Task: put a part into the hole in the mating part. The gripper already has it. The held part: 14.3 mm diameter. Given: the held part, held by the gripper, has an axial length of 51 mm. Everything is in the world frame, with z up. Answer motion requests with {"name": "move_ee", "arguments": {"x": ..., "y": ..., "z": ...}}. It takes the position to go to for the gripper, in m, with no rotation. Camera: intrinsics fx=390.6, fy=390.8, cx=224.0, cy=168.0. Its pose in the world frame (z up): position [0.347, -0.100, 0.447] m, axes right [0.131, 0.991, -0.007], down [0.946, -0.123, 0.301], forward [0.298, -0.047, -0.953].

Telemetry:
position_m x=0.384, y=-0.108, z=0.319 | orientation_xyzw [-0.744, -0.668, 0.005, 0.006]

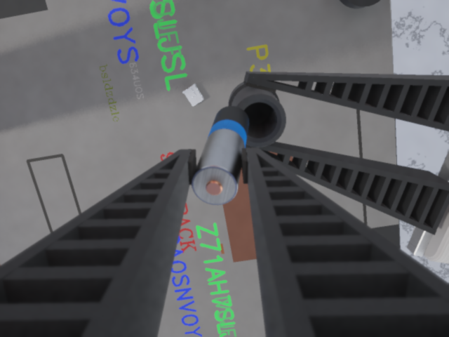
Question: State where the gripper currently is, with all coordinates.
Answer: x=0.384, y=-0.108, z=0.319
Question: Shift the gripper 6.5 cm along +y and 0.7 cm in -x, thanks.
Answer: {"name": "move_ee", "arguments": {"x": 0.377, "y": -0.043, "z": 0.319}}
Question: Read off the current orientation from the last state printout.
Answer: [-0.744, -0.668, 0.005, 0.006]
